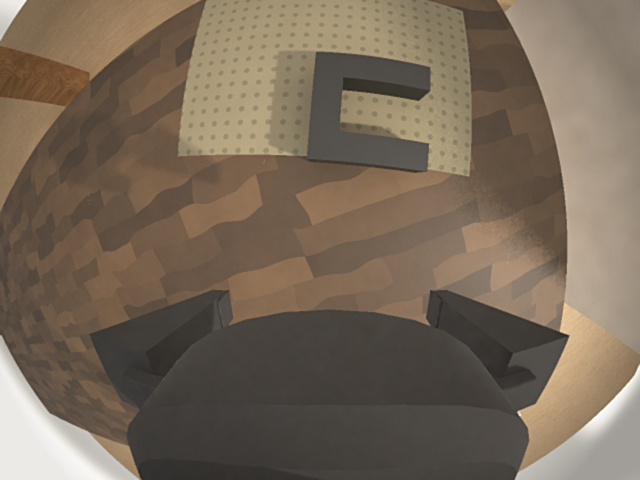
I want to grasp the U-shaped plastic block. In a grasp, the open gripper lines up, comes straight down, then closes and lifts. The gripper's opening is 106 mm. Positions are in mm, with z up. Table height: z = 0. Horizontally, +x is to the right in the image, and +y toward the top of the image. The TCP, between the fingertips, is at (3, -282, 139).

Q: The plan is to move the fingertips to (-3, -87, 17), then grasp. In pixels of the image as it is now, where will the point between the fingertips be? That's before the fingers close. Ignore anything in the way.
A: (323, 54)

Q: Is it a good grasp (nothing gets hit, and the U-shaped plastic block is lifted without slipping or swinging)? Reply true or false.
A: false

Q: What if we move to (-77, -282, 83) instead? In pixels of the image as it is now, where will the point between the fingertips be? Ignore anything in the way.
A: (224, 268)

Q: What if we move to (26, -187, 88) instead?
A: (366, 134)
